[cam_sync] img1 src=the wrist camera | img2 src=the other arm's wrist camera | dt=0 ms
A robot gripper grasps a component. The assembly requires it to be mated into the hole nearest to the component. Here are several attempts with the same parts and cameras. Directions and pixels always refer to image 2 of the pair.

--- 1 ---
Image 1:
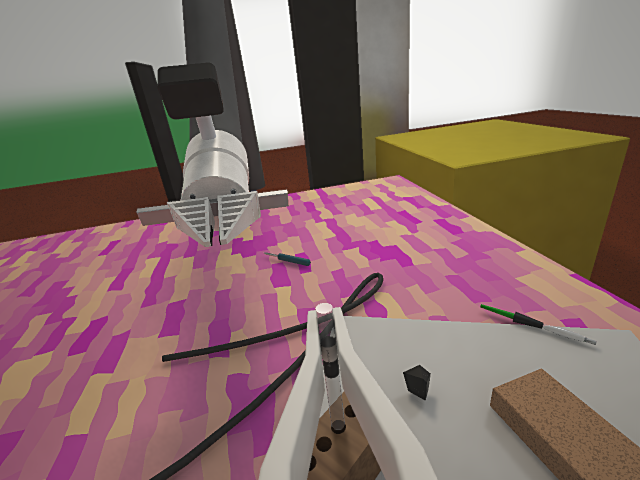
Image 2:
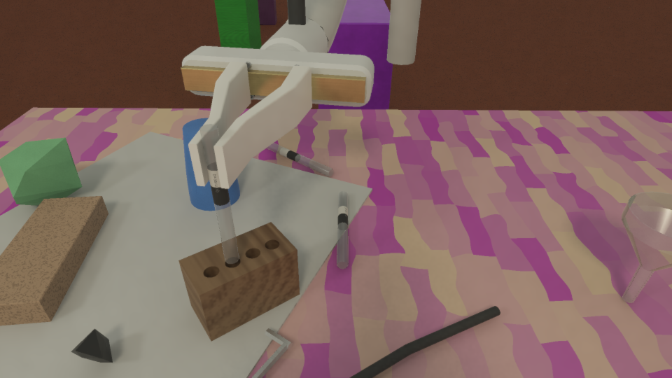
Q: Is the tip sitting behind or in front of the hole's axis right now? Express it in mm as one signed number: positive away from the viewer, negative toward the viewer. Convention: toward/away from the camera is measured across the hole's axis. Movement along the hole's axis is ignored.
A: 0.0
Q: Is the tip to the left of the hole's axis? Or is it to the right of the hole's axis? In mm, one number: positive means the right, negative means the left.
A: 0.0
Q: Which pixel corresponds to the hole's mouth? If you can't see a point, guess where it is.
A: (232, 262)
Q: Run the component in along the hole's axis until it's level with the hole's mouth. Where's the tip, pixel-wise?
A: (232, 262)

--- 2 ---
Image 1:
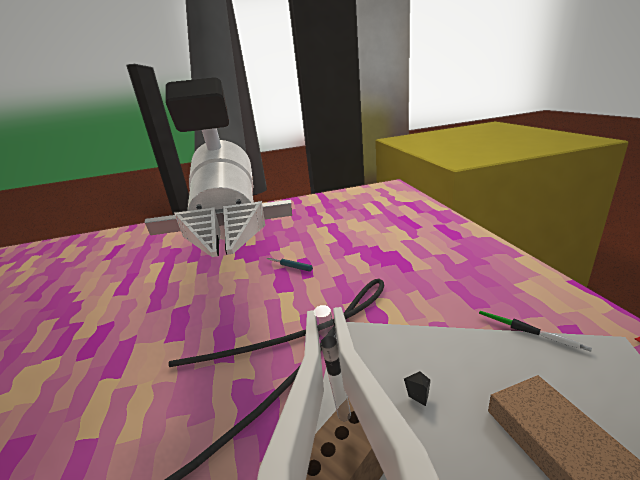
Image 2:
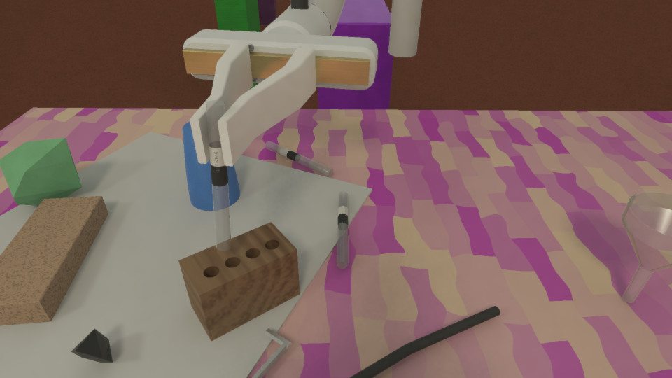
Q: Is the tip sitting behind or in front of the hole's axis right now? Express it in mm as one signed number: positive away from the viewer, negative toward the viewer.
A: -0.2
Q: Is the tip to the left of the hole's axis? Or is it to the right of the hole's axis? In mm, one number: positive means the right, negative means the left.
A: -3.2
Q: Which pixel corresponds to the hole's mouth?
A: (232, 262)
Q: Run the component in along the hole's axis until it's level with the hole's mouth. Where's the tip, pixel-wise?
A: (227, 263)
